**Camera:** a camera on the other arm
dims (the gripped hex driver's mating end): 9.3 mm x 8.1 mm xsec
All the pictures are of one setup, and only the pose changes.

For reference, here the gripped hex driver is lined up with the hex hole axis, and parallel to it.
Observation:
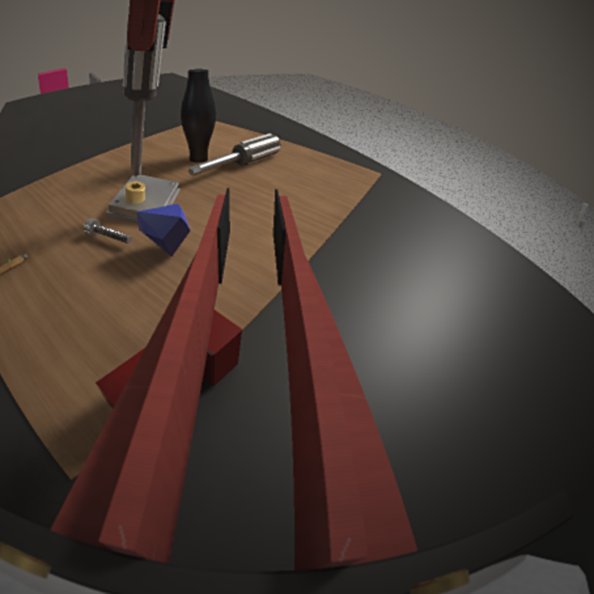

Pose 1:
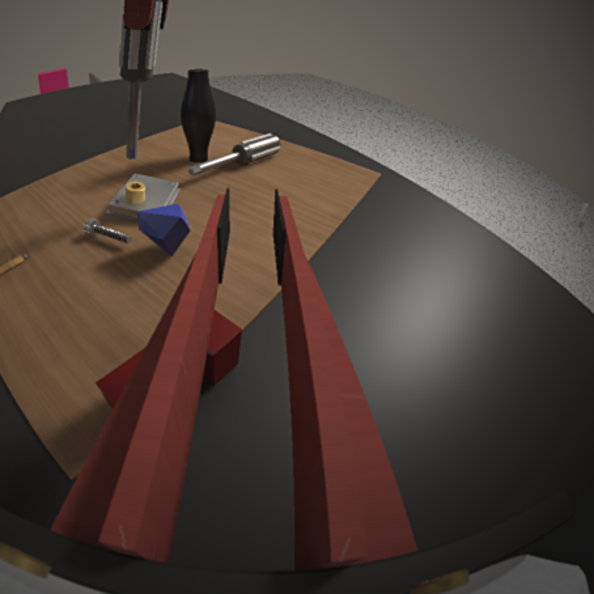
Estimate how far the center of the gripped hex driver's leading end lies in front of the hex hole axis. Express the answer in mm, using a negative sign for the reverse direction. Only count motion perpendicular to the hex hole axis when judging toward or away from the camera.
-2
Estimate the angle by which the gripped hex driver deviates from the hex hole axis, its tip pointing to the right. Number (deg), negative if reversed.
0
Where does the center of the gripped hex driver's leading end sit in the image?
(131, 157)
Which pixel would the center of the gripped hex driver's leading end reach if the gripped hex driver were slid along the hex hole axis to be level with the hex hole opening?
(131, 185)

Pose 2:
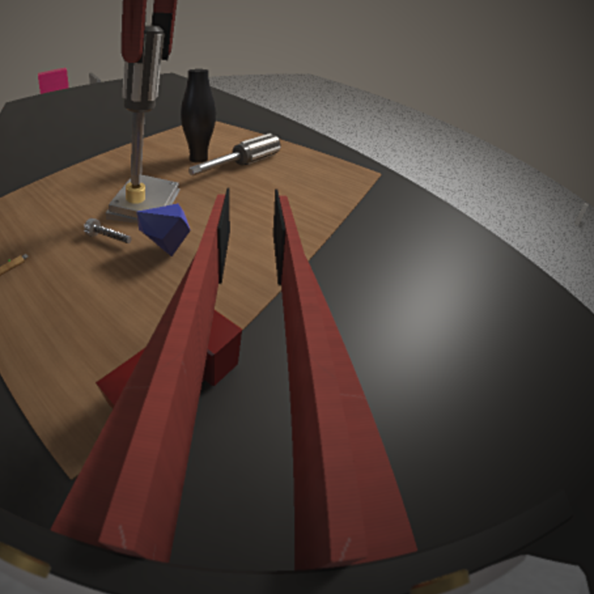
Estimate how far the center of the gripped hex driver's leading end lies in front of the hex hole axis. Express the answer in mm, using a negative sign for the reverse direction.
0
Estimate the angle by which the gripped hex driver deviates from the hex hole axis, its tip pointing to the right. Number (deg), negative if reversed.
0
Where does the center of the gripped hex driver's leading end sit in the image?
(135, 183)
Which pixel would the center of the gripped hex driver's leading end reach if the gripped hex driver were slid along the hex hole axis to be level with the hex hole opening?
(135, 186)

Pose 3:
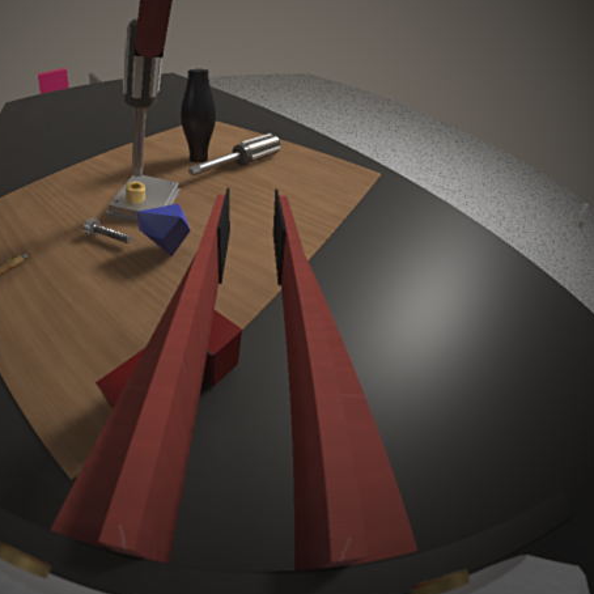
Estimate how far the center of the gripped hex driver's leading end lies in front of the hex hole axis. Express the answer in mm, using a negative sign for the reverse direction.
-4
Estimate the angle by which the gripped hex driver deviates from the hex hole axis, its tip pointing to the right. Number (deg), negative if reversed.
0
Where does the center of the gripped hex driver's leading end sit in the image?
(137, 174)
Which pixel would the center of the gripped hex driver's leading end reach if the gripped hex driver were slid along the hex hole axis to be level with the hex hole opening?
(137, 183)

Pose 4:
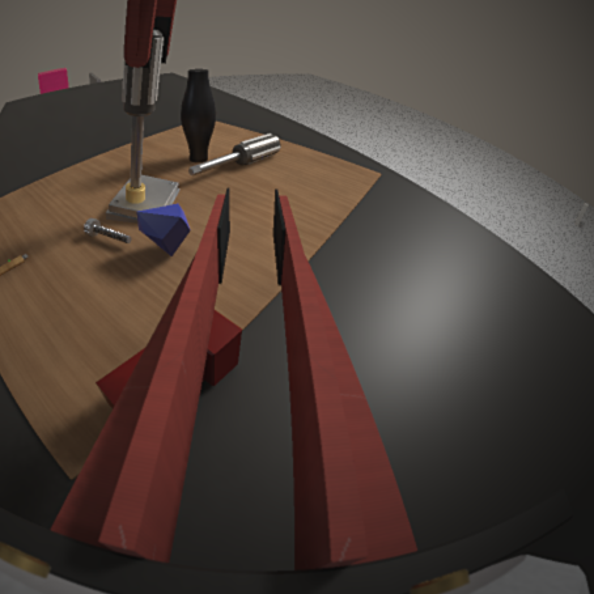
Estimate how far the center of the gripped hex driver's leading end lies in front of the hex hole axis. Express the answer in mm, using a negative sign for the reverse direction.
0
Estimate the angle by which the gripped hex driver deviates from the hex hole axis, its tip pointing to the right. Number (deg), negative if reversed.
0
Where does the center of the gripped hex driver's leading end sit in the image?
(135, 186)
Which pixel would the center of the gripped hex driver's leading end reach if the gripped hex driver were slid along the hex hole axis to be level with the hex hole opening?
(135, 186)

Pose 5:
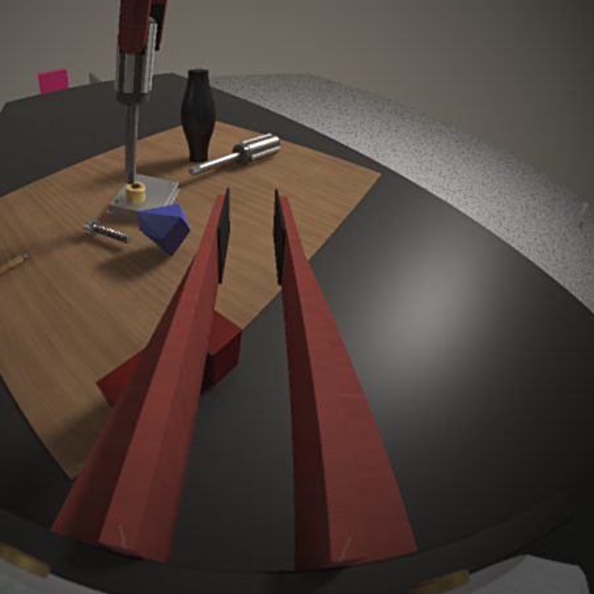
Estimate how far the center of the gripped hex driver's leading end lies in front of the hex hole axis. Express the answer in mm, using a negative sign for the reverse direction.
11
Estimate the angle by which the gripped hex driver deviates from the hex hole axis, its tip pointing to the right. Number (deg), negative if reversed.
1
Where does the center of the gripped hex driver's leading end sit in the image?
(130, 182)
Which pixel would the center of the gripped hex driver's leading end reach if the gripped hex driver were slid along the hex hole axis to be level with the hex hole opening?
(130, 193)

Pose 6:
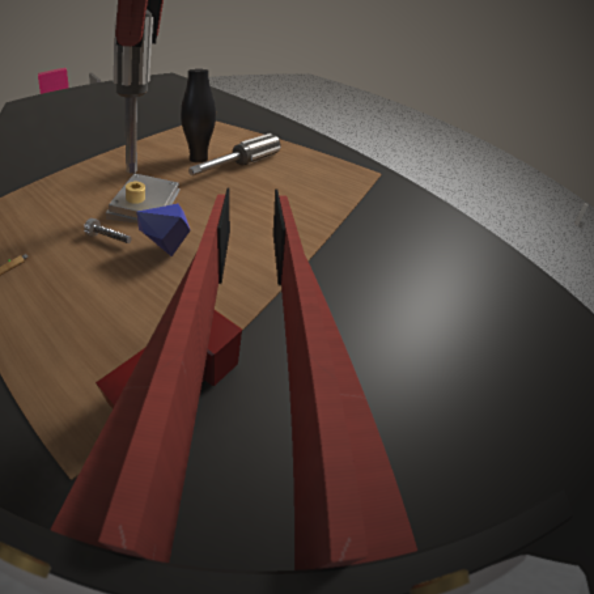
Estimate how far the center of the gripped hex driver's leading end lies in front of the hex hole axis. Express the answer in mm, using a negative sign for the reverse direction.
1
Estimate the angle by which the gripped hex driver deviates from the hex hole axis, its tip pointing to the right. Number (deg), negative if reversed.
3
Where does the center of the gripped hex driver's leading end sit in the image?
(131, 171)
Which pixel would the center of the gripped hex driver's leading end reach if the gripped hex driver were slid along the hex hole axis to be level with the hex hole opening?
(131, 186)

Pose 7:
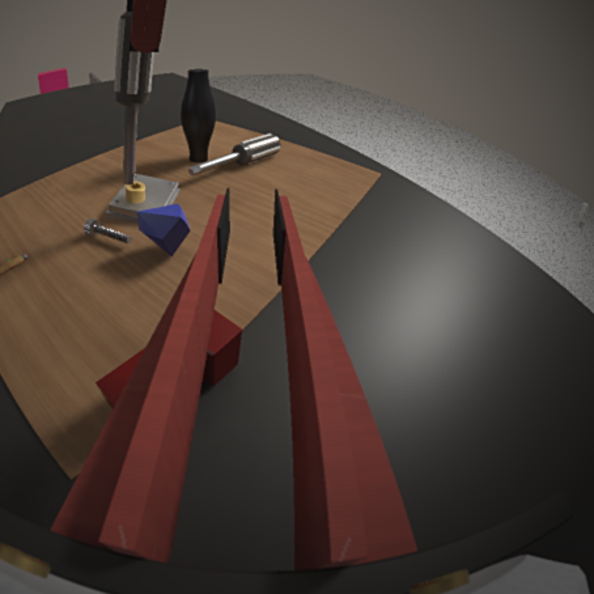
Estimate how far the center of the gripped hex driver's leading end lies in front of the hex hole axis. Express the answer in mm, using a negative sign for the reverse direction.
17
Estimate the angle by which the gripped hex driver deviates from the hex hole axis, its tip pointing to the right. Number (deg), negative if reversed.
0
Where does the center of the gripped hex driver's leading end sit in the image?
(128, 182)
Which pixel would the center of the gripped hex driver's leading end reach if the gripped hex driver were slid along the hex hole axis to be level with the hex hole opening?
(128, 196)
